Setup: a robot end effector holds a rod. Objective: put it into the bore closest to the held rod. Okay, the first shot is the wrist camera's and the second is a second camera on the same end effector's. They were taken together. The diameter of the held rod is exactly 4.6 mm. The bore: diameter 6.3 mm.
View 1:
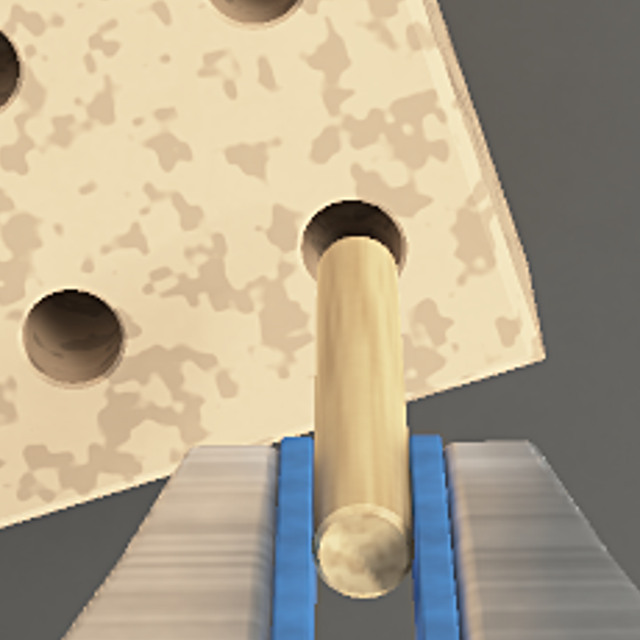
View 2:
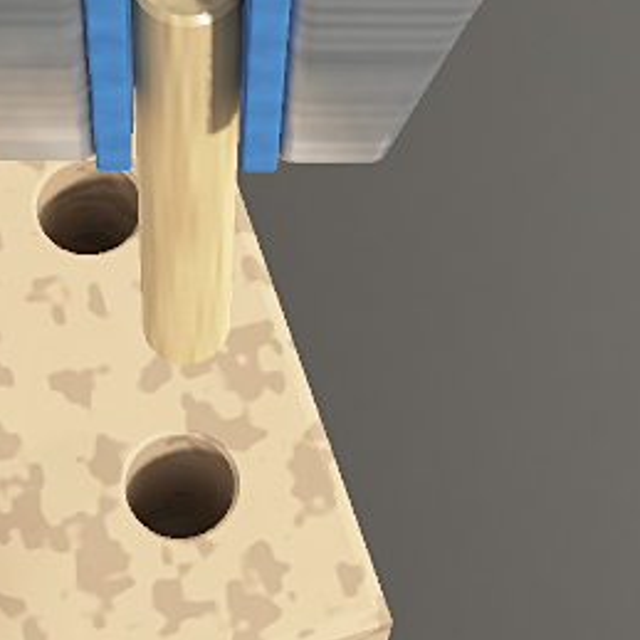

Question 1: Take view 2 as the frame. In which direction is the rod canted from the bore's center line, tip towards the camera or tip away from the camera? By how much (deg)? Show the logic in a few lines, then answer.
If it were straight, the rod would be seen about 23° from end-on
It's seen about 23° from end-on
Its rear end leans 23 - 23 = 0°
Answer: 0 deg
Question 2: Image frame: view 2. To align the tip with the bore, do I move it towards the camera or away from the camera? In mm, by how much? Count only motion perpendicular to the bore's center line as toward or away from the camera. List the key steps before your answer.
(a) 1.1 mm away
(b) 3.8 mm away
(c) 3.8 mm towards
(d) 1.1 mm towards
View 2: tip at (185, 326), bore at (179, 484)
View 1: tip at (357, 272), bore at (351, 249)
Let g be the gap along the axis, d the offset away from view 2's camera, and s the offset to the right in view 2
s ≈ 0.3 mm
In view 2 it looks 8.3 mm out along the axis: 0.33 g + 0.94 d = 8.3
In view 1 it looks 1.3 mm out along the axis: 0.34 g - 0.94 d - 0.01 s = 1.3
Solving: g = 14.3 mm, d = 3.8 mm
Answer: c
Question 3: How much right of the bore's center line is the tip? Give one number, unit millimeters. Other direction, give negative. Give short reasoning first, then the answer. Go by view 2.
Tip at (185, 326), bore at (179, 484)
Gap along the axis ≈ 14.3 mm
Pushed straight in, it lands at (185, 422)
Its miss has a component of 5.5 px right
Scale that way ≈ 17.34 px/mm
Offset = 5.5 / 17.34 = 0.3 mm
Answer: 0.3
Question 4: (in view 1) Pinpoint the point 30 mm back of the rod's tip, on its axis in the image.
(362, 499)
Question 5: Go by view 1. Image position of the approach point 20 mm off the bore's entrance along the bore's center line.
(353, 373)
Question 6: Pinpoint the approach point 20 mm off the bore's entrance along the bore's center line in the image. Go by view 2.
(179, 351)
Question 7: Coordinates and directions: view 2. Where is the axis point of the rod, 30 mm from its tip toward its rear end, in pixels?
(187, 43)
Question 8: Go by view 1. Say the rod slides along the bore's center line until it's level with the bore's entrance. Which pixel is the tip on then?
(355, 191)
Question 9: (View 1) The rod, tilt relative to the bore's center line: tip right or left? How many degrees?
0 deg
